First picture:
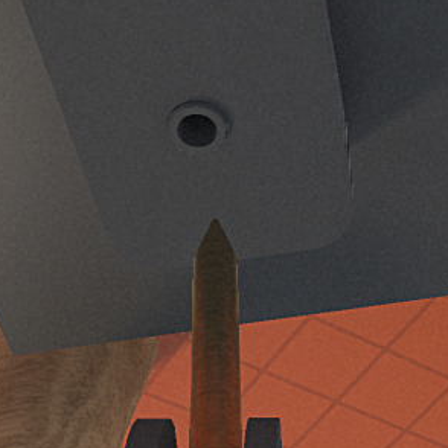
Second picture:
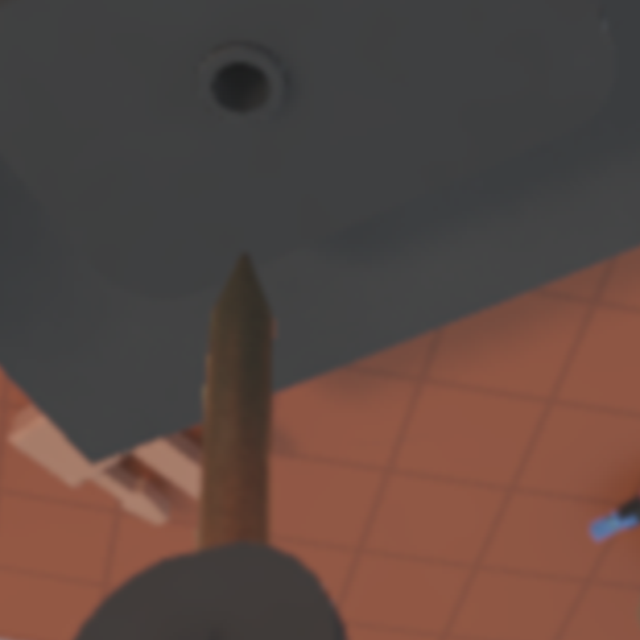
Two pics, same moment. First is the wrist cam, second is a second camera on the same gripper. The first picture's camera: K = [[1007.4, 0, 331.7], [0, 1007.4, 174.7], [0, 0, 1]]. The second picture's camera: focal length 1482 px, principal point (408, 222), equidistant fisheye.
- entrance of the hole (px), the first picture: (197, 130)
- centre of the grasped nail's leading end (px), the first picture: (215, 220)
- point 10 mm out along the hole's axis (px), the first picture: (192, 168)
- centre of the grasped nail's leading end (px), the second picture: (244, 256)
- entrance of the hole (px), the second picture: (240, 87)
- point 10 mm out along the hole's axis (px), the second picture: (234, 142)
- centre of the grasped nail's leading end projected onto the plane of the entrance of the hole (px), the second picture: (258, 117)
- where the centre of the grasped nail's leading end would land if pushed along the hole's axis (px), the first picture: (223, 128)
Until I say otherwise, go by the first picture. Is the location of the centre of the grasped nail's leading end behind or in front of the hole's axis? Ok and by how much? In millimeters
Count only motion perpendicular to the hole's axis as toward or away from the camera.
in front, 0.9 mm
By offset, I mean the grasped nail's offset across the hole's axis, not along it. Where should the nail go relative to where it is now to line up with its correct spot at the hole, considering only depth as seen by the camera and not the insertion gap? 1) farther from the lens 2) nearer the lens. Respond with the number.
1
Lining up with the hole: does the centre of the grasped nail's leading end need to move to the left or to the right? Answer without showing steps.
left
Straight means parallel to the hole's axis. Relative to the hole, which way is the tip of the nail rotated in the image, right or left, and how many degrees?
Left, 3 degrees
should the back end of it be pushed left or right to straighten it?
left
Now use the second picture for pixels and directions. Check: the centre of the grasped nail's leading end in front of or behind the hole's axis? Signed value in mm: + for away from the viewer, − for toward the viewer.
3.4
